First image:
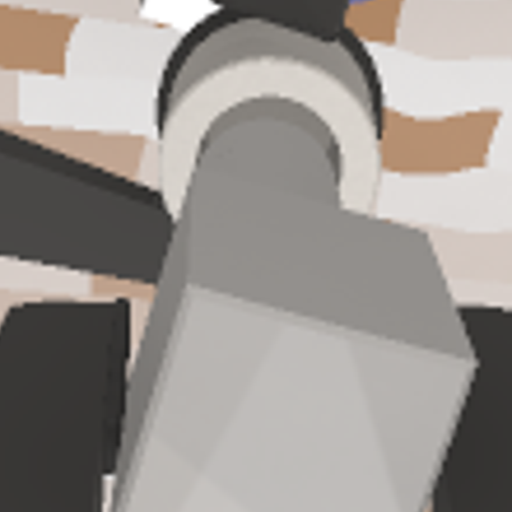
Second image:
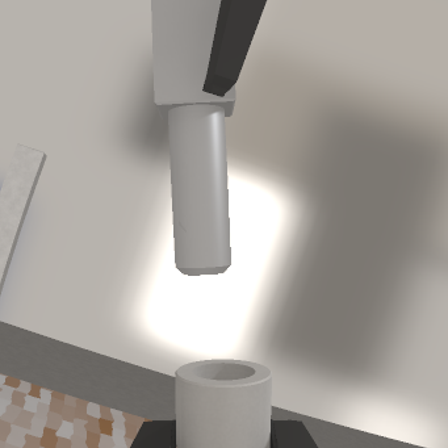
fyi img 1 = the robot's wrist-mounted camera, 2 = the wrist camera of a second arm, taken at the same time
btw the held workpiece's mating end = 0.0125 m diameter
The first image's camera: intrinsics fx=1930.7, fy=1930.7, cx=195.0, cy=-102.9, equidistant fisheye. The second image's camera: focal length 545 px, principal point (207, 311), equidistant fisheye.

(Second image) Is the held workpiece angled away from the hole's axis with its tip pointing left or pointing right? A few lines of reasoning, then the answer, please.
Tip at (203, 273)
50 mm back along its center line: (193, 53)
If it were straight, that would be at (203, 52)
The difference has a component of 10.5 px left
At about 4.48 px/mm, that's 10.5 / 4.48 = 2.3 mm
Its tail end leans asin(2.3 / 50) = 3° that way, so its tip points right
Final answer: Right
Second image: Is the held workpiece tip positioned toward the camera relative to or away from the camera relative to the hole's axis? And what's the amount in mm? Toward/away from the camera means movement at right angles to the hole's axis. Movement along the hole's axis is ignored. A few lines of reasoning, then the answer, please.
The second image: tip at (203, 273), hole at (223, 371)
The first image: tip at (264, 183), hole at (269, 166)
Let g be the gap along the axis, d the offset away from the second image's camera, and s the offset to the right in the second image
s ≈ -4.6 mm
In the second image it looks 21.4 mm out along the axis: 0.96 g + 0.27 d + 0.01 s = 21.4
In the first image it looks -0.4 mm across the axis (right is positive): 0.96 d - 0.28 s = -0.4
Solving: g = 22.8 mm, d = -1.8 mm
Final answer: 1.8 mm toward
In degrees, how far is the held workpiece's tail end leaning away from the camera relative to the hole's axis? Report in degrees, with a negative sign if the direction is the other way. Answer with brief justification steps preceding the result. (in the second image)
Tip at (203, 273)
50 mm back along its center line: (193, 53)
If it were straight, that would be at (203, 52)
The difference has a component of 1.1 px away from the camera
At about 1.3 px/mm, that's 1.1 / 1.3 = 0.8 mm
Its tail end leans asin(0.8 / 50) = 1° that way, so its tip points toward the camera
Final answer: +1
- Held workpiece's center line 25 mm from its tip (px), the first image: (271, 262)
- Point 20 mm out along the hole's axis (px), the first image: (267, 226)
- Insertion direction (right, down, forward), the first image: [0.04, -0.13, 0.99]
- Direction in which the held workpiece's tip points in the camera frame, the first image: [0.01, -0.10, 1.00]
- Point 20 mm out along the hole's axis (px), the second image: (224, 285)
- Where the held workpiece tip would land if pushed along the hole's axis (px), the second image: (203, 373)
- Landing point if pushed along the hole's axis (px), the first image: (265, 120)
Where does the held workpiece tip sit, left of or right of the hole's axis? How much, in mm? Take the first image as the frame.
0.4 mm left
